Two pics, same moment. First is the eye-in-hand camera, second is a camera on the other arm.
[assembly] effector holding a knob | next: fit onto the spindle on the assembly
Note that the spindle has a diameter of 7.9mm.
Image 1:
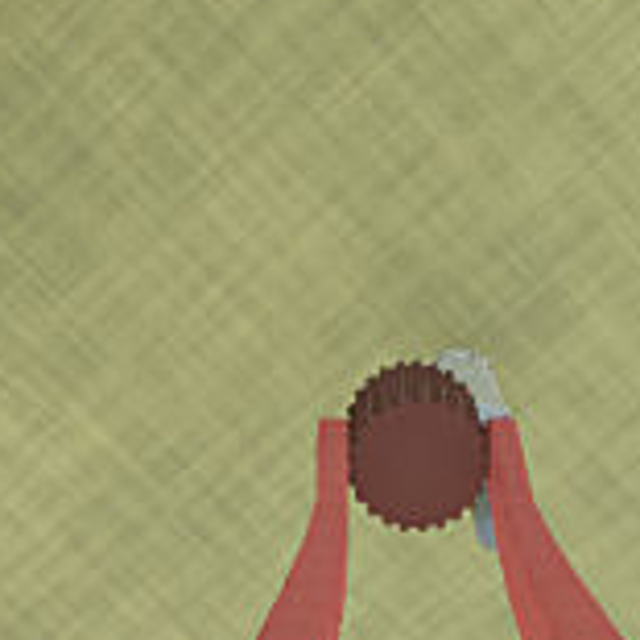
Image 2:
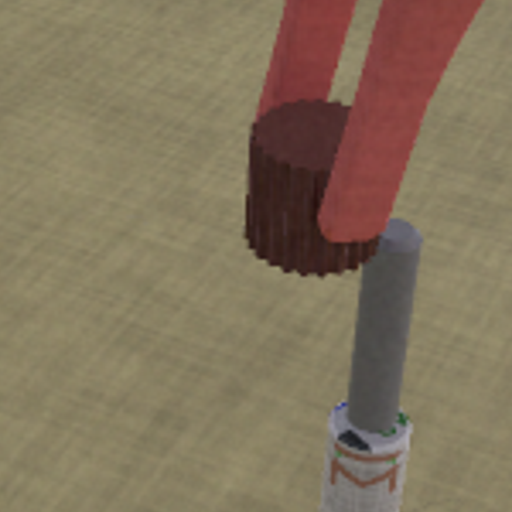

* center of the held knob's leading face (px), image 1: [412, 423]
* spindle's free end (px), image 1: [504, 530]
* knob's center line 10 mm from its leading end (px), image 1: [416, 452]
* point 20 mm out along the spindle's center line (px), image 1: [525, 597]
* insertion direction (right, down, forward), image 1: [-0.01, -0.32, 0.95]
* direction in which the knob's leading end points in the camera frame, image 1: [0.00, -0.32, 0.95]
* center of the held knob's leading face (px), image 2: [311, 237]
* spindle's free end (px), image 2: [395, 229]
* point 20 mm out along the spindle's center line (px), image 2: [411, 99]
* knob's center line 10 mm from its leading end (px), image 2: [318, 167]
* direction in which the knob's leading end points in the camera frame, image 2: [-0.05, 0.75, 0.65]
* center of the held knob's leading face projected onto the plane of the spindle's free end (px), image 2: [305, 313]
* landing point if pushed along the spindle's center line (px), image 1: [406, 393]
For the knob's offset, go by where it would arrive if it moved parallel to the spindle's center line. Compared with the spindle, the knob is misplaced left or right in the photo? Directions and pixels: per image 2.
Left
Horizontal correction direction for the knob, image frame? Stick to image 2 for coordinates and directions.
right
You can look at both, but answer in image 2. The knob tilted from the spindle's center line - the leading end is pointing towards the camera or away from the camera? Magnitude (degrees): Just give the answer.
1° away
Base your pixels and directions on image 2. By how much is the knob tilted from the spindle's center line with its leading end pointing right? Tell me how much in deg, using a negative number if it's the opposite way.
0
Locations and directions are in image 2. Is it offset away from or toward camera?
Toward
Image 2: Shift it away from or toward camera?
Away
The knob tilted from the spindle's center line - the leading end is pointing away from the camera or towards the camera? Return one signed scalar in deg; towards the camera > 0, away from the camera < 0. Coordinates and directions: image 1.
0
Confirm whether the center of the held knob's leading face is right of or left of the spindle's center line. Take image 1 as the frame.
left
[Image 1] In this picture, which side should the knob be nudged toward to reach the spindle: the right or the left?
It should be nudged toward the right.
